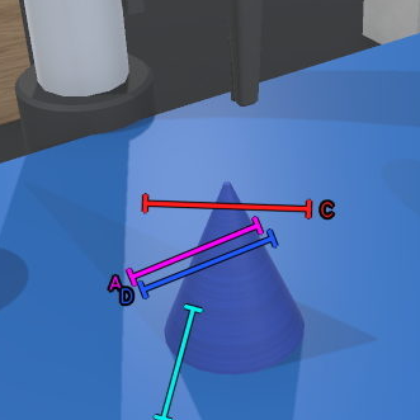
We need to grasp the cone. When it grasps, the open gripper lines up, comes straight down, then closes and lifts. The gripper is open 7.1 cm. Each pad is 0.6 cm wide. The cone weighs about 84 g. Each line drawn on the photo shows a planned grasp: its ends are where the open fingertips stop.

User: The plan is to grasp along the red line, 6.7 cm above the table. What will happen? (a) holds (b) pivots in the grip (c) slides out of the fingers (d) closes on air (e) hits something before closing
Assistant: a
